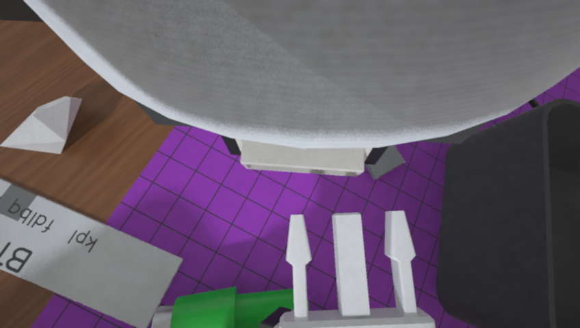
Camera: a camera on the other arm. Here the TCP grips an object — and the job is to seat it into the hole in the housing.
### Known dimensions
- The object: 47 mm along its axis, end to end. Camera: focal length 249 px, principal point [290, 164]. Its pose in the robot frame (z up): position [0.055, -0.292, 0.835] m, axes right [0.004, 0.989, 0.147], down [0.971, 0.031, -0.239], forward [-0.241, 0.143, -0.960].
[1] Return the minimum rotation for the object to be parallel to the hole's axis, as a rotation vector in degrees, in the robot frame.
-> [0, 1, -7]
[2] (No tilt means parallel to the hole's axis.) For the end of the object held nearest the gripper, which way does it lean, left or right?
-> right
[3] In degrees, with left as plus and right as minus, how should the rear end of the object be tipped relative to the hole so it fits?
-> +6.5°
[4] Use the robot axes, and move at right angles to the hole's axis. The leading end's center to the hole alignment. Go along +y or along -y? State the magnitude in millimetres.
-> 11 mm -y
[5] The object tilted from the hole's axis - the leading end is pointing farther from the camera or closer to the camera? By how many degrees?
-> 1.0° closer
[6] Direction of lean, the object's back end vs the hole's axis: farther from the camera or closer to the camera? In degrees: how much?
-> 1.0° farther
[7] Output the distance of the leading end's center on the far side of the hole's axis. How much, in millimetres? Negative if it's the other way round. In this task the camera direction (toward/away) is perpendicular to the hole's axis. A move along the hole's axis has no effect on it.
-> -6
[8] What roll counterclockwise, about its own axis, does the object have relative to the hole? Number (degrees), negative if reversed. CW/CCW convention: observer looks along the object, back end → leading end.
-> -1.6
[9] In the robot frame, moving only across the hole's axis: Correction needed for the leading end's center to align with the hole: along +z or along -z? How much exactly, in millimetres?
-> 9 mm -z
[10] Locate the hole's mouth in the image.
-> [301, 170]
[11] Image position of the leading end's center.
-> [345, 212]
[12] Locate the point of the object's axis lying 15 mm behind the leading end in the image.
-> [350, 274]
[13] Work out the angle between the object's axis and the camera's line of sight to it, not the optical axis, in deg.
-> 90.0
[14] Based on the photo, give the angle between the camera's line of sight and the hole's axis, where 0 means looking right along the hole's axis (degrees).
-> 79.4
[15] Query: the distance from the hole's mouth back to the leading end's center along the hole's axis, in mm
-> 12
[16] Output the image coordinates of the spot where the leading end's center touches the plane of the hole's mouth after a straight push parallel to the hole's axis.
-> [347, 168]
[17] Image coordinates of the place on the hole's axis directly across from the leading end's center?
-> [298, 209]
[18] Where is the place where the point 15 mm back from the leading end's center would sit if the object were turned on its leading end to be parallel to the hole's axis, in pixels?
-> [343, 273]
